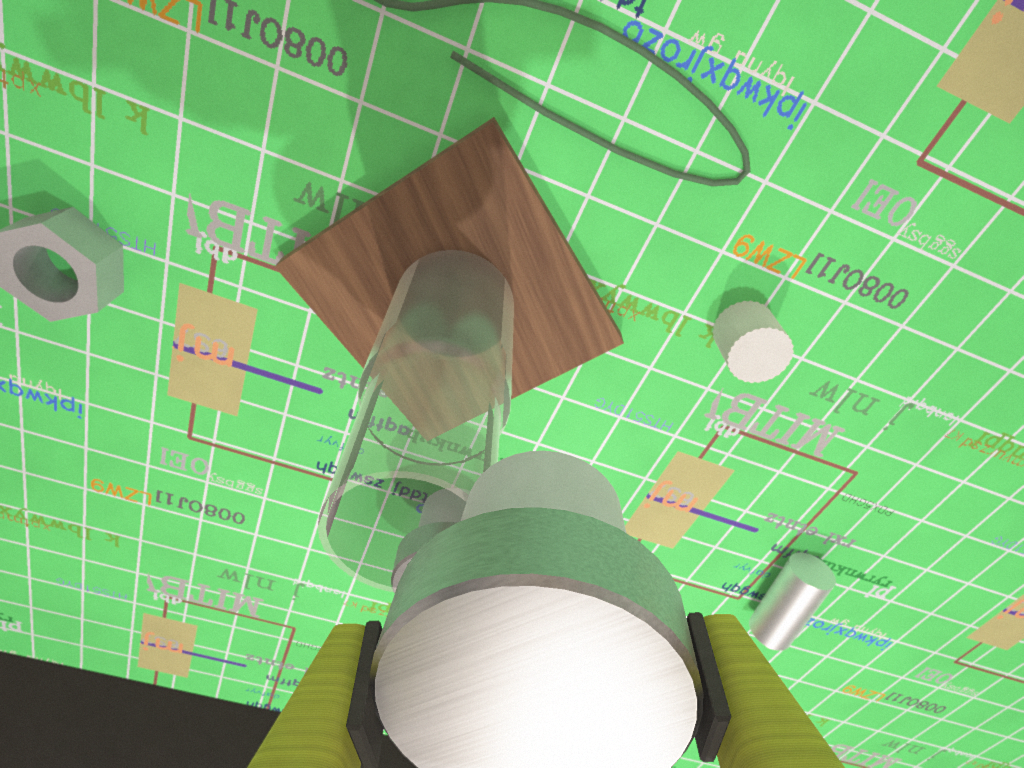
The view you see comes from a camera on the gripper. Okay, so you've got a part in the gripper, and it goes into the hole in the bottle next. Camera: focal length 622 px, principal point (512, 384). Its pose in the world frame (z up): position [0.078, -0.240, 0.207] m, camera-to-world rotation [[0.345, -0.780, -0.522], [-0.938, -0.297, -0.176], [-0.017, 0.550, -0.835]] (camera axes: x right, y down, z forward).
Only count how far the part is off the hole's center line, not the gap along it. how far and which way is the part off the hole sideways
27 mm right
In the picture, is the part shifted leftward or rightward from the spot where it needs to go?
It's shifted rightward.
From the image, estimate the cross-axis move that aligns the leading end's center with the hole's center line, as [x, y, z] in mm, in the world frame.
[-18.1, 23.4, 0.0]
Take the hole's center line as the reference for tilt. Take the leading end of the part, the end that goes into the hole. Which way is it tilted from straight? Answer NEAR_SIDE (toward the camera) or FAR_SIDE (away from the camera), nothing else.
FAR_SIDE
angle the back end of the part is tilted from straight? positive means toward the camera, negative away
+8°
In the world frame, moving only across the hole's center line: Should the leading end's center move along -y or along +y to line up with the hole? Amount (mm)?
+y, 23 mm
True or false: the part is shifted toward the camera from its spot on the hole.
True
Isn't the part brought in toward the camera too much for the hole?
Yes
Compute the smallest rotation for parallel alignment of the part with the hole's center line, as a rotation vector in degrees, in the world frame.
[6, -7, 0]
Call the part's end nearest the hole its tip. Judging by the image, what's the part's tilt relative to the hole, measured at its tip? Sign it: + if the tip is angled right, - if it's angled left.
4°
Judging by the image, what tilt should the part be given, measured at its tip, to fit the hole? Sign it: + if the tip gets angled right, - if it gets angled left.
-4°
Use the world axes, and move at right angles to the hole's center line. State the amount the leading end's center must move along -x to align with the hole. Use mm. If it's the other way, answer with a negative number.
+18
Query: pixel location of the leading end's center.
(543, 517)
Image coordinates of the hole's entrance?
(406, 537)
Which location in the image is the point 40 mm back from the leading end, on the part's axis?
(533, 694)
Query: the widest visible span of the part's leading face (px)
155 px
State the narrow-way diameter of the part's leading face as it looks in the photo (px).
127 px
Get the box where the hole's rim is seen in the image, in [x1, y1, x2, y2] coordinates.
[326, 478, 485, 588]
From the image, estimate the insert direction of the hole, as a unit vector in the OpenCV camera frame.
[0.02, -0.55, 0.83]
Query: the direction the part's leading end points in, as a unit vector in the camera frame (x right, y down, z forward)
[0.08, -0.42, 0.91]
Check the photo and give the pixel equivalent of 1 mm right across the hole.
4.8
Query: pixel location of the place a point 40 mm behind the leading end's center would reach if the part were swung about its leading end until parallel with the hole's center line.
(550, 722)
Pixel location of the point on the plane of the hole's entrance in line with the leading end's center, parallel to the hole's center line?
(542, 508)
